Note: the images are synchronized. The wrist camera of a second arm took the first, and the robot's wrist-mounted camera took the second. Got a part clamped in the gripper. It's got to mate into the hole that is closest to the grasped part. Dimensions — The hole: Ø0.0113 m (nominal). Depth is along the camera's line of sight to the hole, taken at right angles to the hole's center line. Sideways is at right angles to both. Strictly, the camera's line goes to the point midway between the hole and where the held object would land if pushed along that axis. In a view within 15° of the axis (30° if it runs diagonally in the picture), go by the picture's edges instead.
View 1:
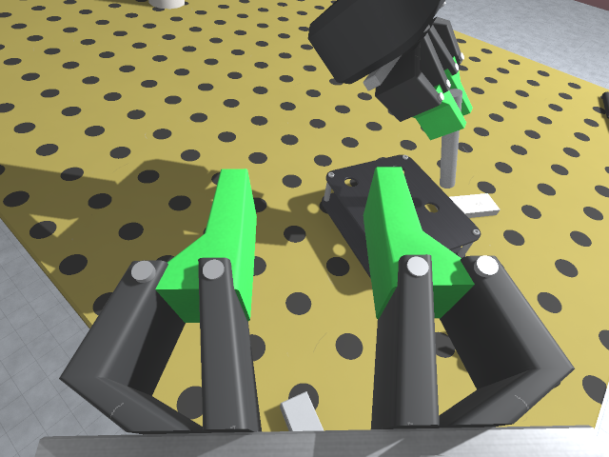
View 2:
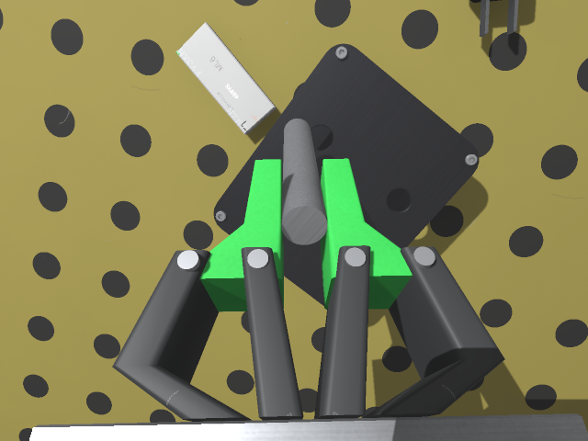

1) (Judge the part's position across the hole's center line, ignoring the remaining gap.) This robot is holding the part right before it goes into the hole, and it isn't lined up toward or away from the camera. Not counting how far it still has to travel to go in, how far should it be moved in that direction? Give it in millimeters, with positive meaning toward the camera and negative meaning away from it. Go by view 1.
+10 mm
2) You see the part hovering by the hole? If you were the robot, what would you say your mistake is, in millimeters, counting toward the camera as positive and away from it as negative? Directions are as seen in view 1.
-10 mm
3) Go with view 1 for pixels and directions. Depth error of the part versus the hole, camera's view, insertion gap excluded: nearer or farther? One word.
farther
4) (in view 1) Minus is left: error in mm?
2 mm
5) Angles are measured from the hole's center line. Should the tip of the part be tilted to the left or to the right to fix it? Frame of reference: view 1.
The tip should be tilted to the left.
